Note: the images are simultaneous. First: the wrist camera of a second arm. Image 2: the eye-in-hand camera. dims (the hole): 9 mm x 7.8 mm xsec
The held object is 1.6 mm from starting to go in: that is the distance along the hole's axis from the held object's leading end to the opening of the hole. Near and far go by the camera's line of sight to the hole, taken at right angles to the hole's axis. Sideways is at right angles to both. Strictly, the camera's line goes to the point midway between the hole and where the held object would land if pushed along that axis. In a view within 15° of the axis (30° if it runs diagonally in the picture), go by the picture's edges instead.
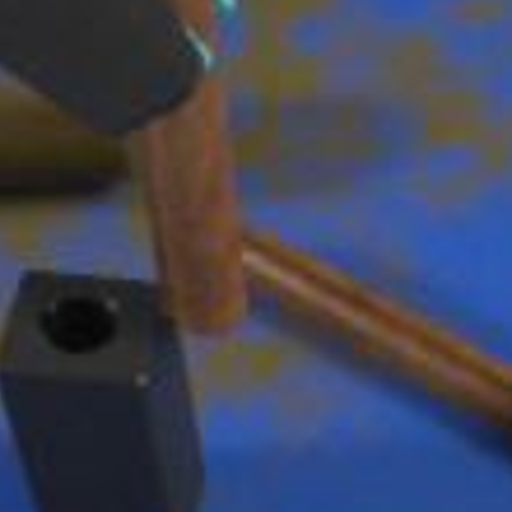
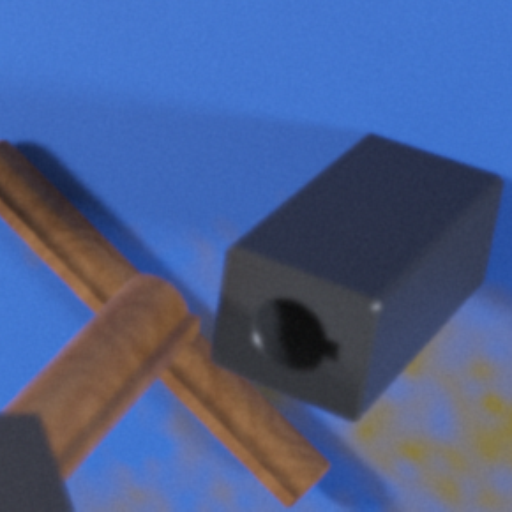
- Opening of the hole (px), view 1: (82, 323)
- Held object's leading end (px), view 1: (212, 316)
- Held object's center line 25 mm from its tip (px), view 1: (187, 127)
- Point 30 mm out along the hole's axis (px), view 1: (33, 122)
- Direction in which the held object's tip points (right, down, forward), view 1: [0.01, 0.69, 0.72]
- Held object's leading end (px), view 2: (158, 304)
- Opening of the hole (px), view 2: (290, 335)
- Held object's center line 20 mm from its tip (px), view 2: (56, 412)
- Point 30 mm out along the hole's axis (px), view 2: (141, 477)
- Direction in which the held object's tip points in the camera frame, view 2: [0.57, -0.40, 0.72]
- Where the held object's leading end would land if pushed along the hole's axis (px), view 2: (165, 298)
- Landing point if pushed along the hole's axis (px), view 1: (213, 326)
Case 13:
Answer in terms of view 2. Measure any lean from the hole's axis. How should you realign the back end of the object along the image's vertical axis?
Tilt it up
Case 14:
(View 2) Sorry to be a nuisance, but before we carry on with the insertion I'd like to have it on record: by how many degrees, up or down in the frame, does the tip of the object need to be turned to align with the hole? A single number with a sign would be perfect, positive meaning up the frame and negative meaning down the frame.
-5°
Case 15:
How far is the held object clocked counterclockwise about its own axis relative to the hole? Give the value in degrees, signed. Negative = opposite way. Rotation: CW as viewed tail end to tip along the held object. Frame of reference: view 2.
-1
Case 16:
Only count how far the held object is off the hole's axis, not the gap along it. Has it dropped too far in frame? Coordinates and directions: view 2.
No
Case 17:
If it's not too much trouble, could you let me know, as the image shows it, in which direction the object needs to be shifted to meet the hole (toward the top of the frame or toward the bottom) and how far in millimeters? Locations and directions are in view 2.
Toward the bottom of the frame, 10.9 mm
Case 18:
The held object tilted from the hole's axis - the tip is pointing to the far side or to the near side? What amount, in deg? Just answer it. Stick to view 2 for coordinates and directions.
Near side, 6°
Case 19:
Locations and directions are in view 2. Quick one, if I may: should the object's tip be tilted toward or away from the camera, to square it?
Away
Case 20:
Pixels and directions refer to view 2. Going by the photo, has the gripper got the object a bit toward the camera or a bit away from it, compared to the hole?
A bit away from the camera, 8.9 mm.
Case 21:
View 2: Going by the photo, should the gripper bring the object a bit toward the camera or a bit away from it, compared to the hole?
A bit toward the camera, 8.9 mm.
